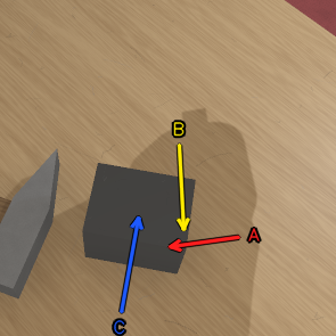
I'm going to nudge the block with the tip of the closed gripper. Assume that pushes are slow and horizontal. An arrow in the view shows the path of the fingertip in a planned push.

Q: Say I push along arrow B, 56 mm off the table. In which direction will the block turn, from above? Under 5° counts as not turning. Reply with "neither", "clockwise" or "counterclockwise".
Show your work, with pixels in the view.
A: The push goes from (179, 145) to (183, 228).
In the view, it goes mostly down.
The center of mass is at (138, 219). Projected to the push's height, it's at (139, 208).
The push's line passes right of the center of mass.
Pushing down, right of the center of mass, turns it clockwise.
Answer: clockwise
